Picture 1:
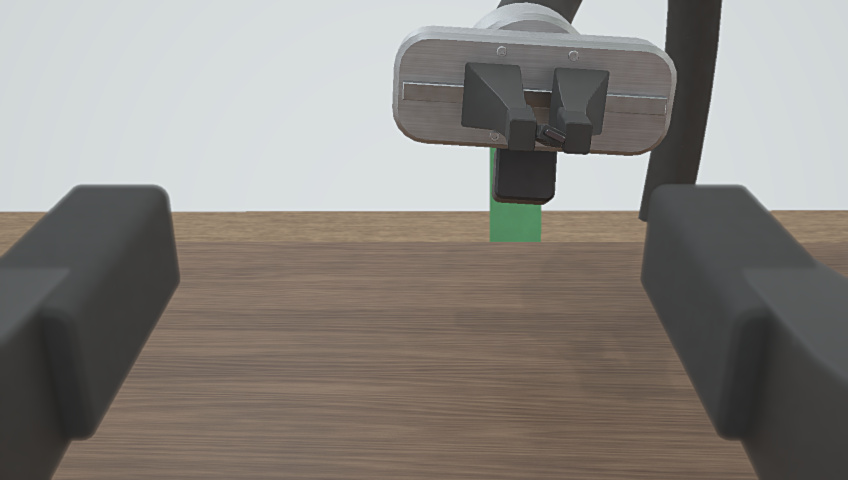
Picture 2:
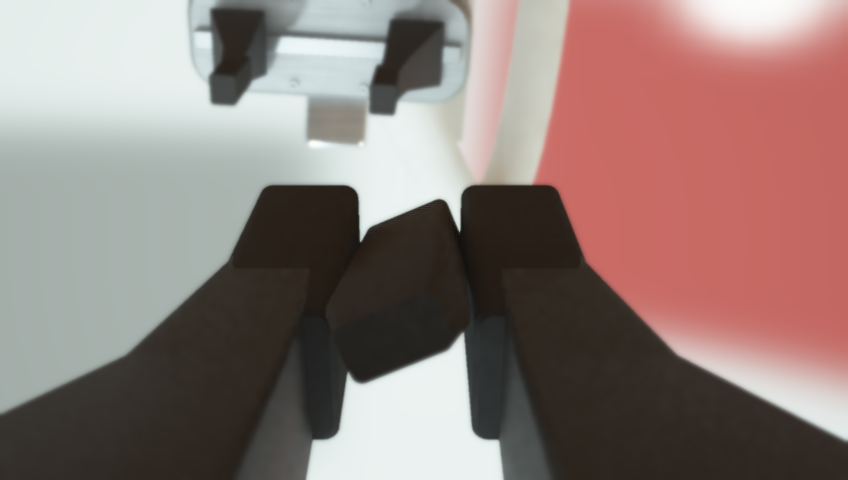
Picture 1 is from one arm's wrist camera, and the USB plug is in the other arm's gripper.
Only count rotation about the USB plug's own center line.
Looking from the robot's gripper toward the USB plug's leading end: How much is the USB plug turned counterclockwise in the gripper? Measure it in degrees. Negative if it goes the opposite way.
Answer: 23
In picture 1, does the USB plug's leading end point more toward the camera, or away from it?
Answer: toward
